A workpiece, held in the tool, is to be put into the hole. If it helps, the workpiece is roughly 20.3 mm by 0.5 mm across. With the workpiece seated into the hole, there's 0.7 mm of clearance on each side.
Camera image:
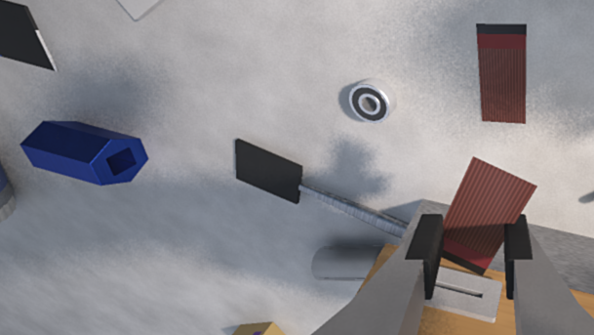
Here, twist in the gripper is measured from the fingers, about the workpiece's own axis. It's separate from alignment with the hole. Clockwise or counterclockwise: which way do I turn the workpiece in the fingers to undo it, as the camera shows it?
counterclockwise
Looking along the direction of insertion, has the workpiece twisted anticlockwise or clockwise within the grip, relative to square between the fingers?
clockwise
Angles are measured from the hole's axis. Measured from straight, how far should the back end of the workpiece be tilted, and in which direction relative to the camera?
2°, away from the camera
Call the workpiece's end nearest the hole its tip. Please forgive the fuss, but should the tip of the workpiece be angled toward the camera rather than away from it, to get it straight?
Yes
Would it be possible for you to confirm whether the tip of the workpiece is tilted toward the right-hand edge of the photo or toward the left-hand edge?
It is tilted toward the left-hand edge.
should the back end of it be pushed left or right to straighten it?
left
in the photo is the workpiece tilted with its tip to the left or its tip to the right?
left
